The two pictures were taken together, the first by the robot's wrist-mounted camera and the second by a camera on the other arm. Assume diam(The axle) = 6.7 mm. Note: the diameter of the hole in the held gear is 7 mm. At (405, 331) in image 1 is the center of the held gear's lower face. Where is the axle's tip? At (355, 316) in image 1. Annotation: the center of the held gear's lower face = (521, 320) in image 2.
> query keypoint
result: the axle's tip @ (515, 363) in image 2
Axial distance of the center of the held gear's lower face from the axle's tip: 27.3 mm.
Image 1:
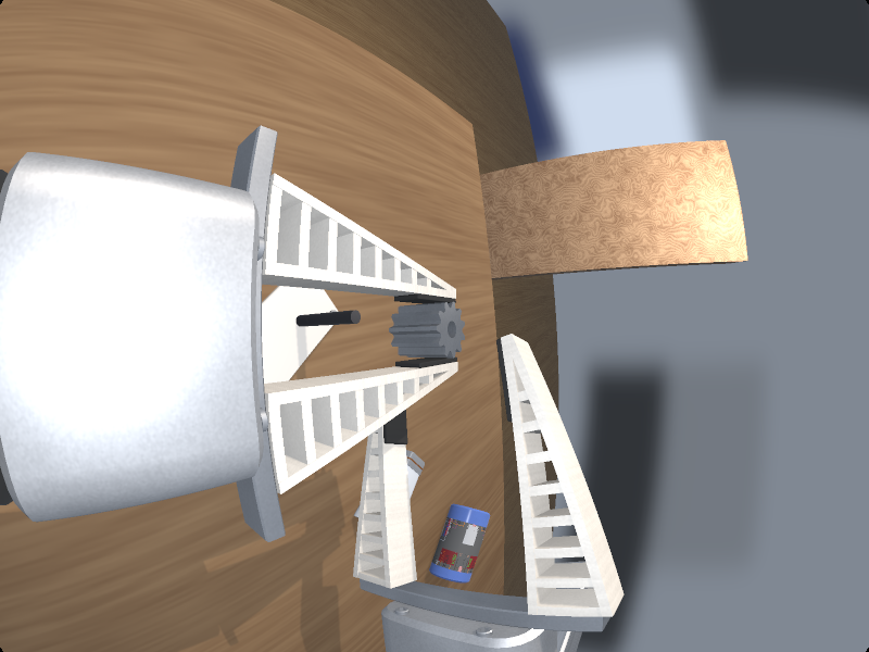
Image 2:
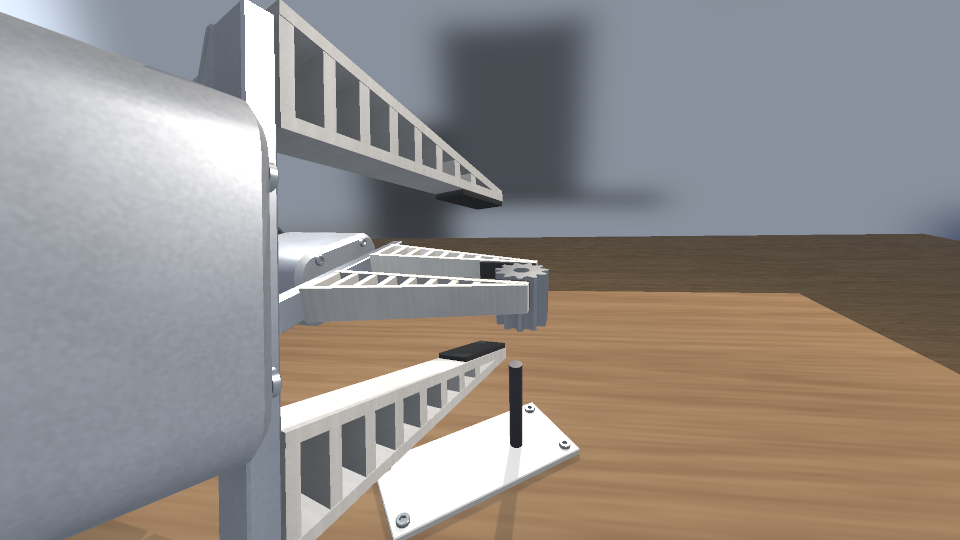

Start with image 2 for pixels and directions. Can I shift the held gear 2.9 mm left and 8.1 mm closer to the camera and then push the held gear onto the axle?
No. That move goes the wrong way. Move the held gear 2.9 mm left and 8.1 mm farther from the camera. Then push it straight on.
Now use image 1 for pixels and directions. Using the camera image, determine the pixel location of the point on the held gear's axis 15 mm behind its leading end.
(434, 330)
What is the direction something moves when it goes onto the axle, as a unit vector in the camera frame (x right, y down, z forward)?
[-0.84, 0.03, 0.55]
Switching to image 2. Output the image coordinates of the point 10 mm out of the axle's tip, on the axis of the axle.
(515, 345)
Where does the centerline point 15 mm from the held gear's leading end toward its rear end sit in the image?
(521, 288)
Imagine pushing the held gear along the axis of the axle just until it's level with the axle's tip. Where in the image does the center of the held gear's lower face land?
(521, 373)
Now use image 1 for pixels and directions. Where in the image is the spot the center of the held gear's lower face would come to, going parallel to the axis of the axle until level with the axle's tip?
(362, 332)
